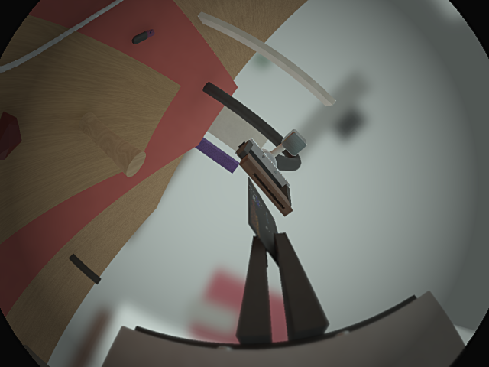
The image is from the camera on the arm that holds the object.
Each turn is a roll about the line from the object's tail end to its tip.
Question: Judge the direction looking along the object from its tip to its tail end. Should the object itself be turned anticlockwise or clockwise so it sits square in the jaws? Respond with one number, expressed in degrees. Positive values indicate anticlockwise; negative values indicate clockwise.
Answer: +23.1
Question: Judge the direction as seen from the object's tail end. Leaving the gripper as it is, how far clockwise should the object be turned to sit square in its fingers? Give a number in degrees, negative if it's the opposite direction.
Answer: +23.1
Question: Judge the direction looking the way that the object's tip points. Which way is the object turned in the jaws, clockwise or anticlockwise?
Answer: Anticlockwise
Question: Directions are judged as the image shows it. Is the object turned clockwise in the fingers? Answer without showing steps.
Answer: No
